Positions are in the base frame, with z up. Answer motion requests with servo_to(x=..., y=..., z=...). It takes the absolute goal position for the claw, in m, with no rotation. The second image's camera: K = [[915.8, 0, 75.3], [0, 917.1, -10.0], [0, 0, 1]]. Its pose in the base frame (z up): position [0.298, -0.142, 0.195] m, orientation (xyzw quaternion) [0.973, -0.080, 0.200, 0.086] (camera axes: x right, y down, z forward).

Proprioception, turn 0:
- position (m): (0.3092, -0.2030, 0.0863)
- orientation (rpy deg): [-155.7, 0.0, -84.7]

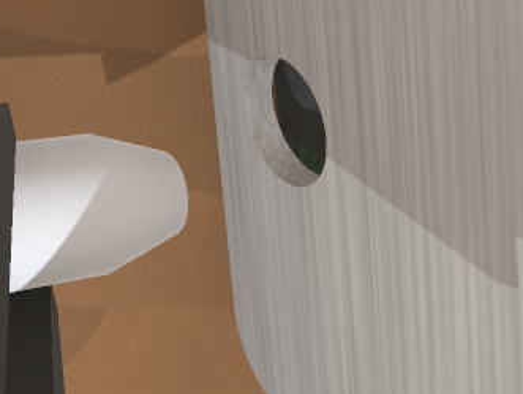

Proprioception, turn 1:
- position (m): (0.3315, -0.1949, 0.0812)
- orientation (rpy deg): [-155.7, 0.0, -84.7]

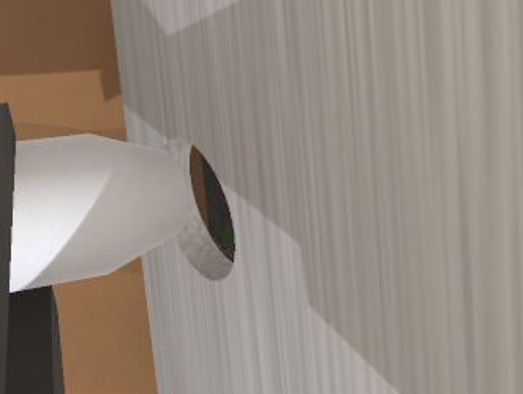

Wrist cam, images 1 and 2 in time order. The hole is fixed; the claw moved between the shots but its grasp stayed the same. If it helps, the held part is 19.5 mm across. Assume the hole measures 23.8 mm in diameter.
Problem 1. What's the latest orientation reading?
[-155.7, 0.0, -84.7]
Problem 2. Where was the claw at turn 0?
(0.3092, -0.2030, 0.0863)
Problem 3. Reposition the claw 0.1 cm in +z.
servo_to(x=0.3315, y=-0.1949, z=0.0822)
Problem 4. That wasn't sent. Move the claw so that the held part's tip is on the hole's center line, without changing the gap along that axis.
servo_to(x=0.3315, y=-0.2050, z=0.0697)
